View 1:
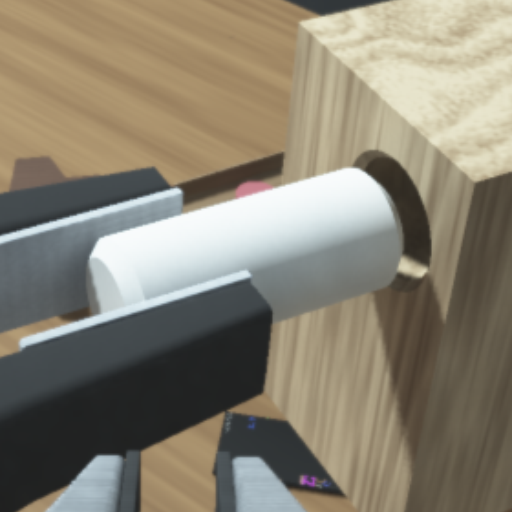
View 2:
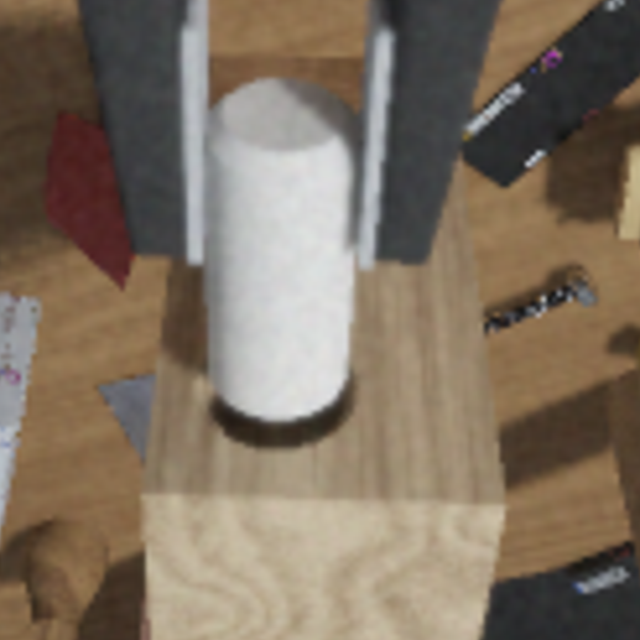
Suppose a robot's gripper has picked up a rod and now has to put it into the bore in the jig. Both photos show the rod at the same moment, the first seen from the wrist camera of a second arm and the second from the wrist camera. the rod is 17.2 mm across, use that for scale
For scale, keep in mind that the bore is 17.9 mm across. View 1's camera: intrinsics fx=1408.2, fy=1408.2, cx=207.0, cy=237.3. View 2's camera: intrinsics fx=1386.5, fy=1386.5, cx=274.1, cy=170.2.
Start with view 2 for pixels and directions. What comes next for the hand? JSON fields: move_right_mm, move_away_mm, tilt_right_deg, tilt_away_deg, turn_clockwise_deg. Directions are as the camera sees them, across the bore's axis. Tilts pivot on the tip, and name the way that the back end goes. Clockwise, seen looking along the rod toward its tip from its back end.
{"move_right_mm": 0.0, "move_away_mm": 0.0, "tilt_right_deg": 0, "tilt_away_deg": 0, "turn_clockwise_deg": 0}
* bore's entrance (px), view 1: (387, 221)
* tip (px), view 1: (375, 225)
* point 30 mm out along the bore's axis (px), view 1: (196, 279)
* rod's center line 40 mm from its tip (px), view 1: (113, 304)
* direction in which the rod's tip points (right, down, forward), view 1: [0.88, -0.26, 0.40]
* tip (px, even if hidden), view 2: (276, 376)
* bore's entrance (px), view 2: (276, 387)
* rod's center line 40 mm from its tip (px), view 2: (284, 121)
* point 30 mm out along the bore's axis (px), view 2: (281, 206)
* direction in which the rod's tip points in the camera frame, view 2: [-0.02, 0.78, 0.63]
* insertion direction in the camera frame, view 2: [-0.02, 0.78, 0.63]
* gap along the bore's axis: 2 mm
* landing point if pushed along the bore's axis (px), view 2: (276, 387)
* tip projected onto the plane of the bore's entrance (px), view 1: (387, 221)

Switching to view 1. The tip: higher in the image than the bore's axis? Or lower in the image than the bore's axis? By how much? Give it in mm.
0 mm

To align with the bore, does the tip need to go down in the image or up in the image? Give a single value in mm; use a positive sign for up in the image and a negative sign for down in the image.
0
